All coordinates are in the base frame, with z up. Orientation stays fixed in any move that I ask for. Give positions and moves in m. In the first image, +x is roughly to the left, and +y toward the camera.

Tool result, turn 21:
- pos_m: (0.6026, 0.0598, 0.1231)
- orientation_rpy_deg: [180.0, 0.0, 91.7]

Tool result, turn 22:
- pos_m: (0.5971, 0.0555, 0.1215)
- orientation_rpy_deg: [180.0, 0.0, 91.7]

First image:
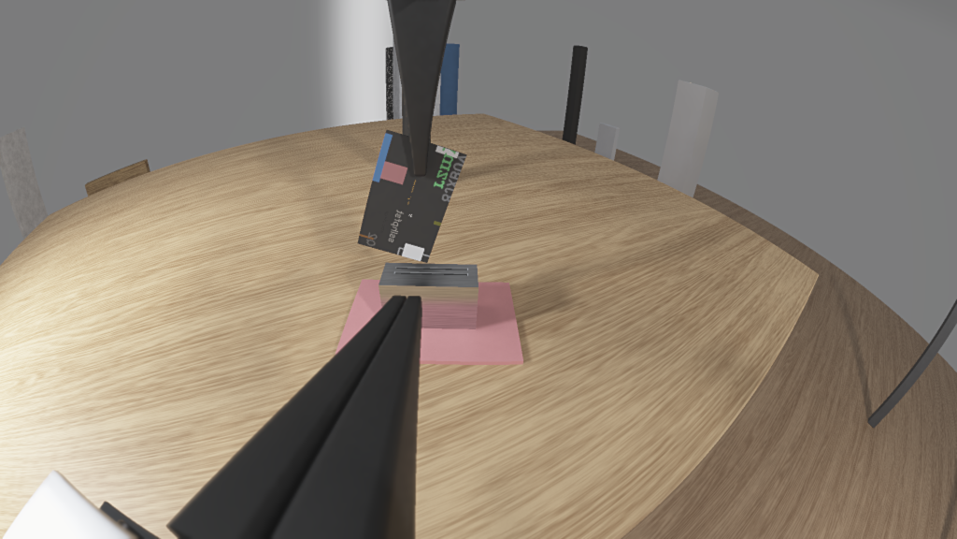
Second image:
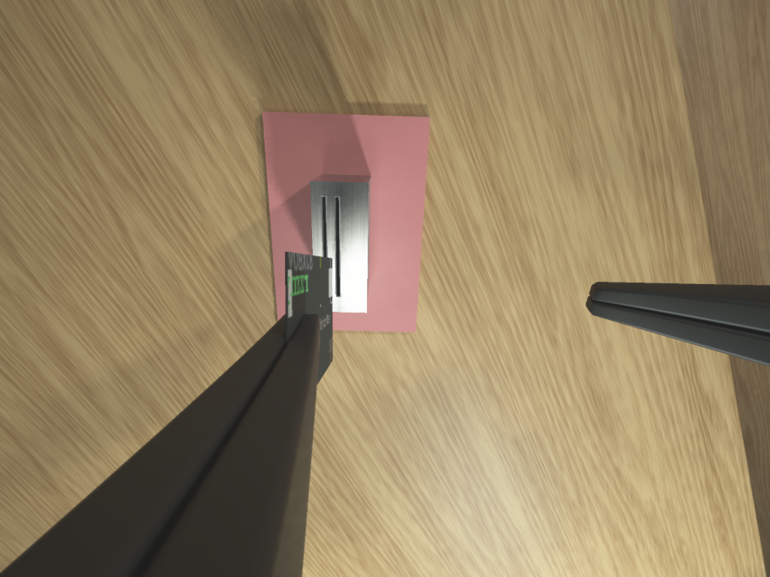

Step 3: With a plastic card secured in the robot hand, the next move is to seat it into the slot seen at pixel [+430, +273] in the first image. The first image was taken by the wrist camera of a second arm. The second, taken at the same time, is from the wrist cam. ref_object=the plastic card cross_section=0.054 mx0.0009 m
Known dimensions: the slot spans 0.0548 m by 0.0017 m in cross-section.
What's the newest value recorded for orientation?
[180.0, 0.0, 91.7]
